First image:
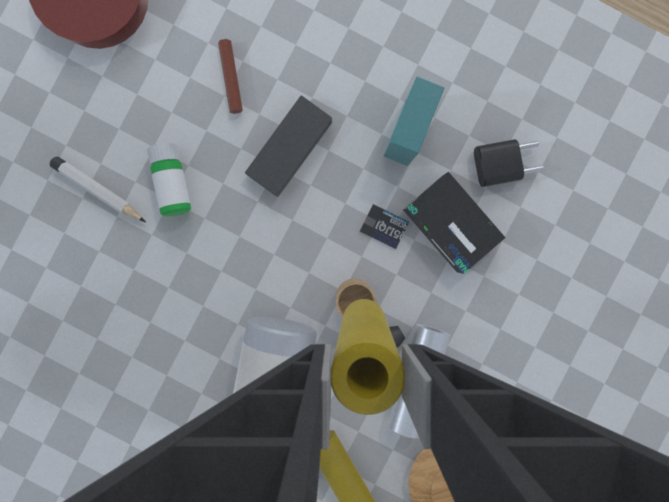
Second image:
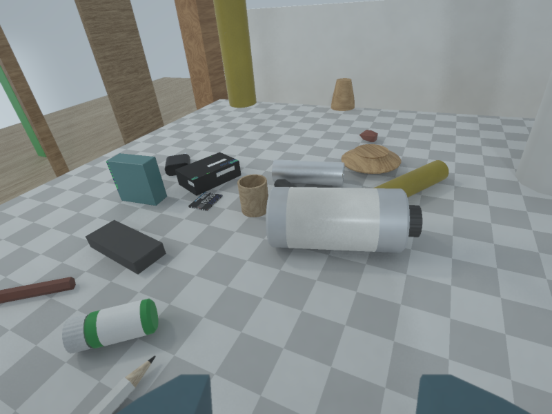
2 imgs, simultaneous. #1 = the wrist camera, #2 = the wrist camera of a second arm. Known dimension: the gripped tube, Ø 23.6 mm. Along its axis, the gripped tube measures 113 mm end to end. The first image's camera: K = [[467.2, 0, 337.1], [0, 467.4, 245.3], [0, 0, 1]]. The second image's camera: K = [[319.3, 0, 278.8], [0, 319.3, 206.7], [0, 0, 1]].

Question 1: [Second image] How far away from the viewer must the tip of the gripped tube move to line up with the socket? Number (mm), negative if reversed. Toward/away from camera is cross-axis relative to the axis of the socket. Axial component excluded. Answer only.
-1.2
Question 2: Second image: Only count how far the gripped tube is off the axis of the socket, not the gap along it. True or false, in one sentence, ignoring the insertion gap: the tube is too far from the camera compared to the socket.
True, it is too far from the camera.
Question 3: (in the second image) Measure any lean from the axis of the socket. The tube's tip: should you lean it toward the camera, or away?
toward
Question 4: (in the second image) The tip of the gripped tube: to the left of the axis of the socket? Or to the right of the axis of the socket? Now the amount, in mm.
0.8 mm right
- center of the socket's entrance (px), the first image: x=356, y=302
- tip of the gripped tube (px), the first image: x=363, y=320
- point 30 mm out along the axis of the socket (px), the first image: x=358, y=307
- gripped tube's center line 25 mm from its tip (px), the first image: x=364, y=328
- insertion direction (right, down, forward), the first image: [0.00, 0.00, 1.00]
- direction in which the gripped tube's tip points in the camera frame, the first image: [0.05, 0.00, 1.00]
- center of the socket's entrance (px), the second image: x=252, y=181
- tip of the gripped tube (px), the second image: x=243, y=103
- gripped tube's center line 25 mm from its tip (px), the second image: x=239, y=72
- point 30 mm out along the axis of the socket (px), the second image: x=248, y=153
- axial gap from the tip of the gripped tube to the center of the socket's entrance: 76.0 mm
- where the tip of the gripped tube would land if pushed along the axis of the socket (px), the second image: x=252, y=180
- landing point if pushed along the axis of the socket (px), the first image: x=358, y=303
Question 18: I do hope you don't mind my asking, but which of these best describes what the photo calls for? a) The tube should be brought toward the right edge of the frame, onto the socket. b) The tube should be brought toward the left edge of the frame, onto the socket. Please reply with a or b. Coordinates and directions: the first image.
b
